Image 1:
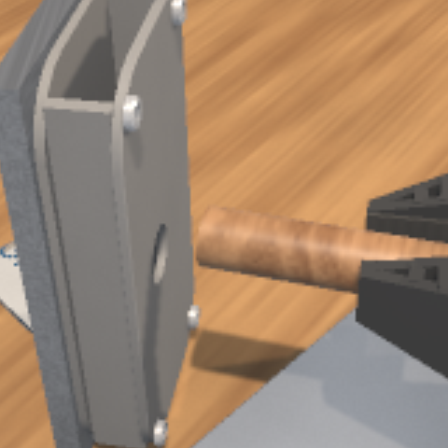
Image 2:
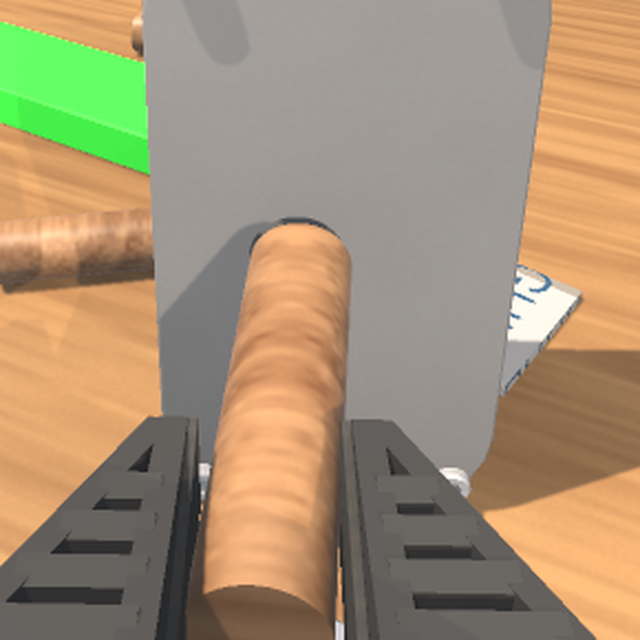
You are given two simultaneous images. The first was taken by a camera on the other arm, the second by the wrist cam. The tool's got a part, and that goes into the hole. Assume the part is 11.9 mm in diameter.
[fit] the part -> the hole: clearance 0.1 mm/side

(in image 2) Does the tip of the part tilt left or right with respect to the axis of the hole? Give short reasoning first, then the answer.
Tip at (300, 265)
30 mm back along its center line: (276, 473)
If it were straight, that would be at (307, 475)
The difference has a component of 30.7 px left
At about 11.11 px/mm, that's 30.7 / 11.11 = 2.8 mm
Its rear end leans asin(2.8 / 30) = 5° that way, so its tip points right
Answer: right
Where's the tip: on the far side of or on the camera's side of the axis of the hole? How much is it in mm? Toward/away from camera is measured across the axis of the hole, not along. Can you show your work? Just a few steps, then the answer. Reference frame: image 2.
Image 2: tip at (300, 265), hole at (296, 256)
Image 1: tip at (205, 235), hole at (160, 254)
Let g be the gap along the axis, d the offset away from image 2's camera, and s the offset to the right in image 2
s ≈ 0.5 mm
In image 2 it looks 1.1 mm out along the axis: 0.61 g + 0.79 d = 1.1
In image 1 it looks 8.2 mm out along the axis: 0.98 g + 0.14 d + 0.15 s = 8.2
Solving: g = 9.1 mm, d = -5.6 mm
Answer: camera's side, 5.6 mm
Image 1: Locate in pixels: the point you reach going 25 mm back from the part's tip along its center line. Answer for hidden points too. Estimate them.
(334, 257)
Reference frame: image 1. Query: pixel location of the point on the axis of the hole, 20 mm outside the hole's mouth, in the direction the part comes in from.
(260, 265)
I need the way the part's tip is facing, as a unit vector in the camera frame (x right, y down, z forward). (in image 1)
[-0.96, -0.16, 0.24]
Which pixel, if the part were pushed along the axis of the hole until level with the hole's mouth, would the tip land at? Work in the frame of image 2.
(299, 219)
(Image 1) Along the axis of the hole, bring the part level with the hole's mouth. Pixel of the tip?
(158, 231)
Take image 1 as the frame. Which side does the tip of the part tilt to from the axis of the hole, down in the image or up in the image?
up
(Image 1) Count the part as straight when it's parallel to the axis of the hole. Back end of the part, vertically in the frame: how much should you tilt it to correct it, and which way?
4°, up
